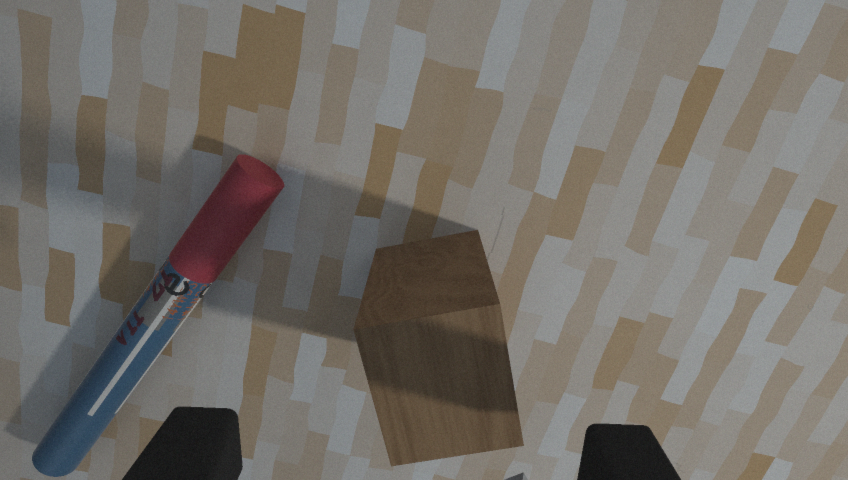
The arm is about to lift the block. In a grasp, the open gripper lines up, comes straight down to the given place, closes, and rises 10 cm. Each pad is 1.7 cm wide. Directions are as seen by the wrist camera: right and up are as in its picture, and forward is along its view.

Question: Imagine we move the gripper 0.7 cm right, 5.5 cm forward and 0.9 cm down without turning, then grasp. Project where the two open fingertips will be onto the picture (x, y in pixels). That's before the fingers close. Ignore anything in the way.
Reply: (323, 402) and (549, 411)

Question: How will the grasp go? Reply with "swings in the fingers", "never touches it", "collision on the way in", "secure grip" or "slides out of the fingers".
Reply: slides out of the fingers

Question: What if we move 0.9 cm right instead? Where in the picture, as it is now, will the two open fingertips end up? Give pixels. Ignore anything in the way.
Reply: (282, 441) and (622, 454)

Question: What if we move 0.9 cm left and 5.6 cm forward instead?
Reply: (276, 372) and (501, 382)
